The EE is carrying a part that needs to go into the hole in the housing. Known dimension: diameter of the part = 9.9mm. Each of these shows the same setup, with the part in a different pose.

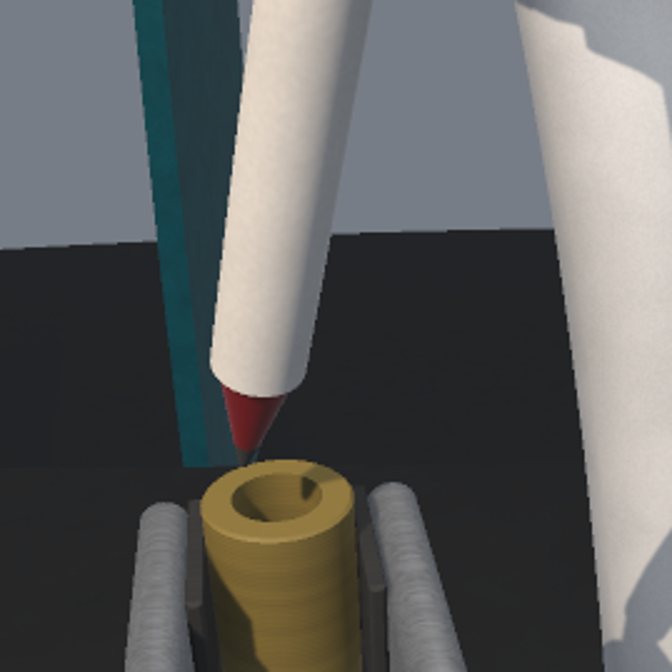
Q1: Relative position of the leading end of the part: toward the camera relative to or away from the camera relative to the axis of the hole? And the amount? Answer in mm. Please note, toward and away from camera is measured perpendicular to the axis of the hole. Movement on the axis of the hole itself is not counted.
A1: Toward, 4 mm

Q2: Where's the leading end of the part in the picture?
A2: (243, 464)

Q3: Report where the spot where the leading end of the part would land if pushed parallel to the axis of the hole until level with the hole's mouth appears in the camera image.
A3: (249, 518)

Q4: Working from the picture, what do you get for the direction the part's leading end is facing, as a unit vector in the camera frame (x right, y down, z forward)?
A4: [-0.13, 0.74, 0.66]

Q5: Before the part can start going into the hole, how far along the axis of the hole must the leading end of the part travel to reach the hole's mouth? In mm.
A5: 7 mm

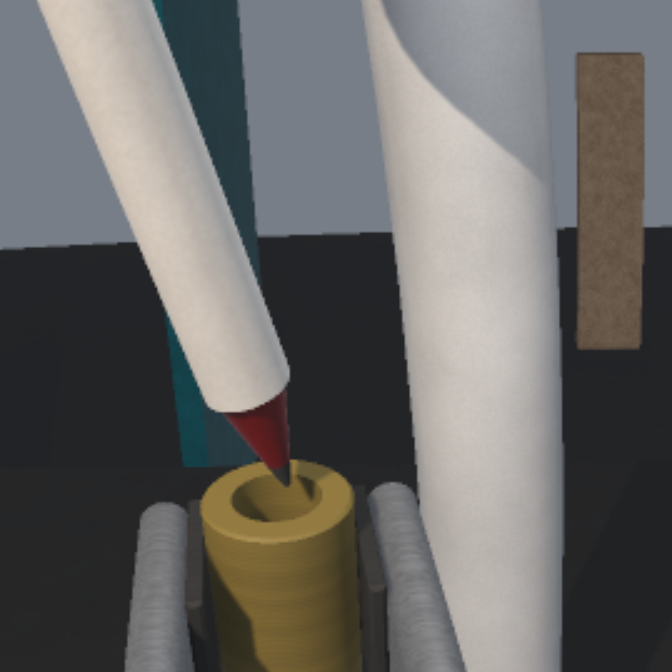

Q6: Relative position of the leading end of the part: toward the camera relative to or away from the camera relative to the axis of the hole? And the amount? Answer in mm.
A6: 0 mm

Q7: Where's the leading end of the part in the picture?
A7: (287, 484)

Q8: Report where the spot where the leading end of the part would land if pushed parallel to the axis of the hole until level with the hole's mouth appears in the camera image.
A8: (288, 496)

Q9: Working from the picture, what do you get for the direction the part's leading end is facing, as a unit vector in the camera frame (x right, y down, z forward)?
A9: [0.29, 0.78, 0.55]

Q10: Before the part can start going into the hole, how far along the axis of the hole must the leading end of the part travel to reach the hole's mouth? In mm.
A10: 2 mm

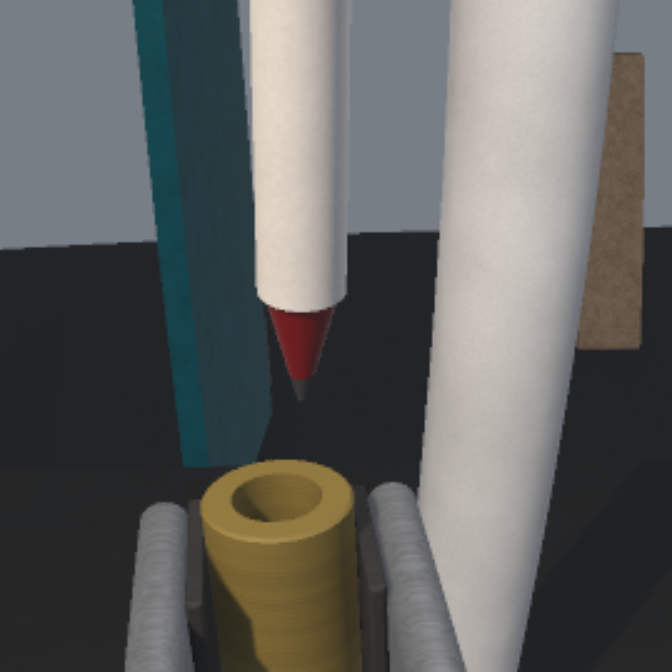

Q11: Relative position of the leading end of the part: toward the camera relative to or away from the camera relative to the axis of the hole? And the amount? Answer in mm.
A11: Away, 5 mm

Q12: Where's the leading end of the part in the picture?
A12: (302, 399)

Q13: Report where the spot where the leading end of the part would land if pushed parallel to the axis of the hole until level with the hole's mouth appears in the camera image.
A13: (307, 471)

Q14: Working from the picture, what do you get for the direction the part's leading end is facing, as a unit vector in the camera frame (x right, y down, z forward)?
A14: [0.00, 0.82, 0.57]

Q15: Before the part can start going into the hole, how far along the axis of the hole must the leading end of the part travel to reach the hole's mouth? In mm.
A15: 10 mm

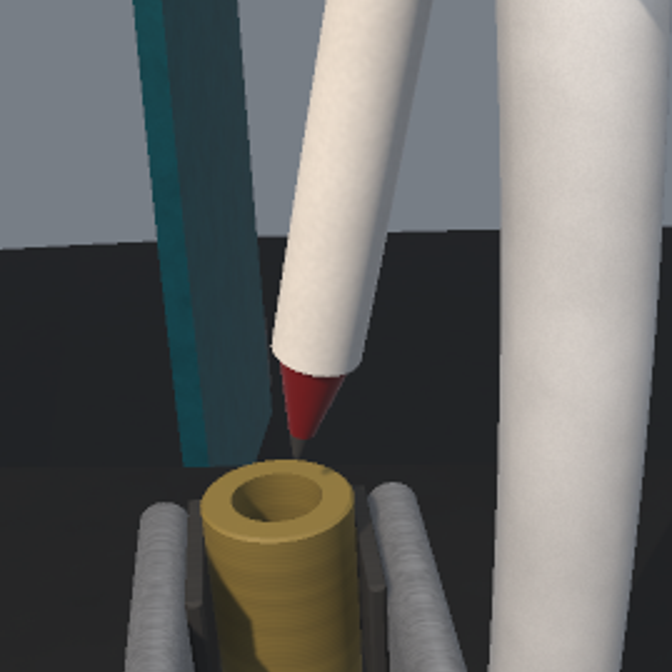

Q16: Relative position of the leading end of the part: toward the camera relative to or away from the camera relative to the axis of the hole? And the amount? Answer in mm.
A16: Away, 1 mm

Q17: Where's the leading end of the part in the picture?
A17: (297, 456)

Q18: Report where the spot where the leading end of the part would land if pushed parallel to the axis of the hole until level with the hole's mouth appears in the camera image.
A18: (300, 491)

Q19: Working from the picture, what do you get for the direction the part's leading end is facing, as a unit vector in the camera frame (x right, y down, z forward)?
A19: [-0.14, 0.81, 0.57]

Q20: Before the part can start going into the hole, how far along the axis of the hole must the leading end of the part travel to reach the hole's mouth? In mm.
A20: 5 mm

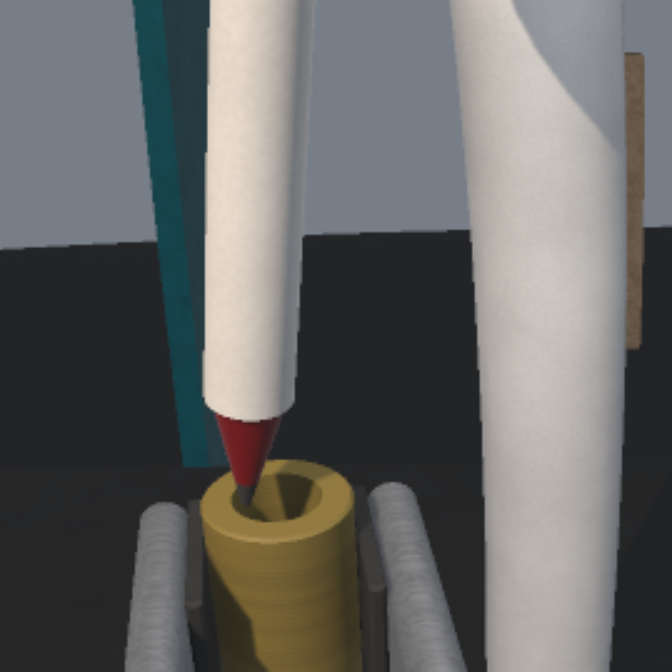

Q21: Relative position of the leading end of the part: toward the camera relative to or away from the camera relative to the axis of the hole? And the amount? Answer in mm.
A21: Toward, 1 mm

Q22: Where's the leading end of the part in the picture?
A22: (246, 504)

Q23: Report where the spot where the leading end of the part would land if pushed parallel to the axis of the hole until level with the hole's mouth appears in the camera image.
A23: (246, 505)

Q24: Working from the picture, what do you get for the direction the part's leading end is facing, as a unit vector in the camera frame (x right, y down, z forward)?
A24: [-0.05, 0.85, 0.52]

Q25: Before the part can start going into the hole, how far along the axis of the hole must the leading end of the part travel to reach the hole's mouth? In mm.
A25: 0 mm

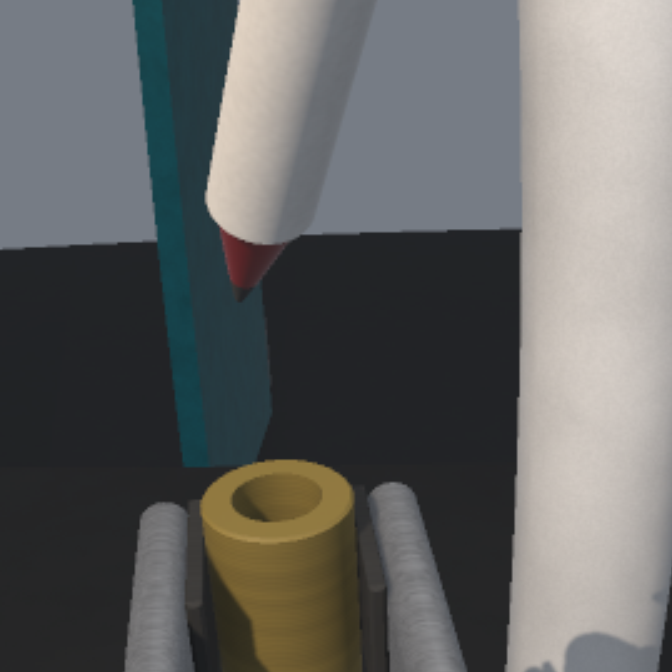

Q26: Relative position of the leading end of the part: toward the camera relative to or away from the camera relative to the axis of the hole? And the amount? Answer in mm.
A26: Toward, 10 mm

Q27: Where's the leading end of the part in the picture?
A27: (239, 298)

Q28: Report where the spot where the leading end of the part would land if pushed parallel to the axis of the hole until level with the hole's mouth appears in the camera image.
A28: (263, 546)

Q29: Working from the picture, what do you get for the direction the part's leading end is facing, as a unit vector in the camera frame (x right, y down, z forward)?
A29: [-0.17, 0.52, 0.84]

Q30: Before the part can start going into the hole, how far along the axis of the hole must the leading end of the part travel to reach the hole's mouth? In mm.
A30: 29 mm
